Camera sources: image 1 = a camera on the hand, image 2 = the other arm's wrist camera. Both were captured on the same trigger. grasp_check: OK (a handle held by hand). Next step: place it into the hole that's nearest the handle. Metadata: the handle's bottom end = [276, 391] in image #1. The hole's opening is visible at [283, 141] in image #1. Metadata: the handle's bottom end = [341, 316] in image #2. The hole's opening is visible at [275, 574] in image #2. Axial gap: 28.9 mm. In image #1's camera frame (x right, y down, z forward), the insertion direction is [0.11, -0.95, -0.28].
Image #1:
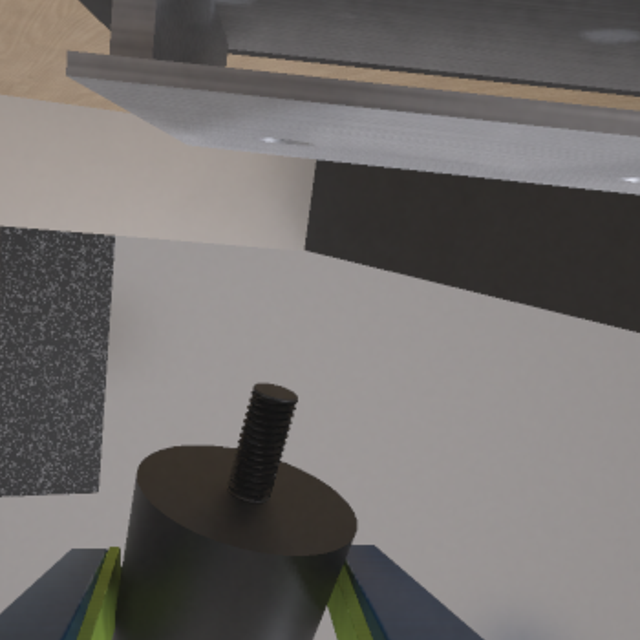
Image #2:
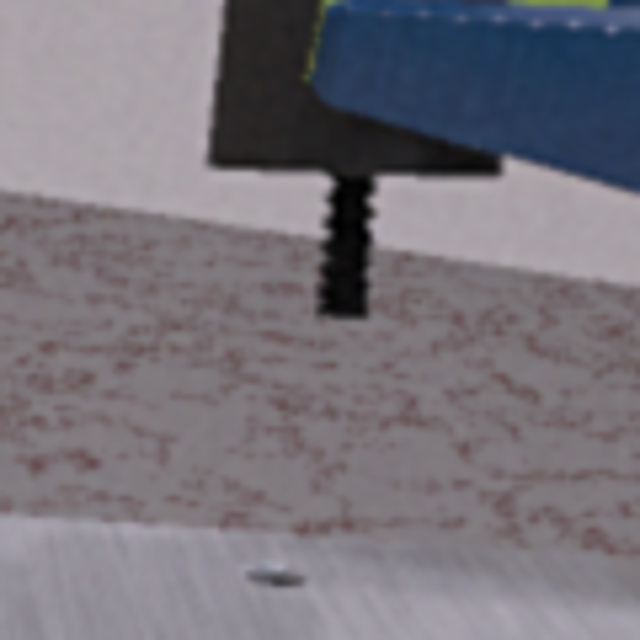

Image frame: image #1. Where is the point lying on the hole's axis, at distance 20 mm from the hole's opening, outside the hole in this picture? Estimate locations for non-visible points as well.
[262, 313]
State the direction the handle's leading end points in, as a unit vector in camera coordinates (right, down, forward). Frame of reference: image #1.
[0.23, -0.91, -0.33]
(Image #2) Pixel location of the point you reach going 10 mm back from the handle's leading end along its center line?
[349, 216]
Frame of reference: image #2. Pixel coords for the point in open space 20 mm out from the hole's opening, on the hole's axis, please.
[302, 394]
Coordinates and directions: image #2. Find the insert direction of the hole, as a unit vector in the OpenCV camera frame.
[-0.08, 0.92, 0.38]
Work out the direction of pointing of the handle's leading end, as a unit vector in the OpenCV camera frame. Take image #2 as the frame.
[-0.03, 0.96, 0.26]
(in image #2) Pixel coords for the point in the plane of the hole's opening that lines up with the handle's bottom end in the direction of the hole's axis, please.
[300, 585]
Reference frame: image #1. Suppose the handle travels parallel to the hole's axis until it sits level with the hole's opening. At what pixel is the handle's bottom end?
[308, 142]
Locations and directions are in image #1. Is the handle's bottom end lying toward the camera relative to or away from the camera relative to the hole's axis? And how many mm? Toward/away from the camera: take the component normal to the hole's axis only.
2.2 mm toward
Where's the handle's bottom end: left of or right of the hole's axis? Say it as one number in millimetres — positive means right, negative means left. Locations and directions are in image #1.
2.8
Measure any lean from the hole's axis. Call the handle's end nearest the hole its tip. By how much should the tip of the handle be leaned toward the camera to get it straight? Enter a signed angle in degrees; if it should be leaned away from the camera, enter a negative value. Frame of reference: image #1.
-3°
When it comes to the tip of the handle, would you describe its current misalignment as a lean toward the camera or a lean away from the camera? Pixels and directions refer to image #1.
Toward
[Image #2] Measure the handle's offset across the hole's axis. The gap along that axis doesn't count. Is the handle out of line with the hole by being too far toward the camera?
Yes
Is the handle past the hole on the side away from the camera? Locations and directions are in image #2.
No
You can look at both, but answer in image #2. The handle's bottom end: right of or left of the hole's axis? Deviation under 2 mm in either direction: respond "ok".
right
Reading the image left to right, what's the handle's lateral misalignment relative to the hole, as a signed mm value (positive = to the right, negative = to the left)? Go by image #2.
+2.8 mm
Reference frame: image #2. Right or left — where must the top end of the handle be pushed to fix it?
It must be pushed to the right.
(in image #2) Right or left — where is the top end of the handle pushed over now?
It is pushed over to the left.
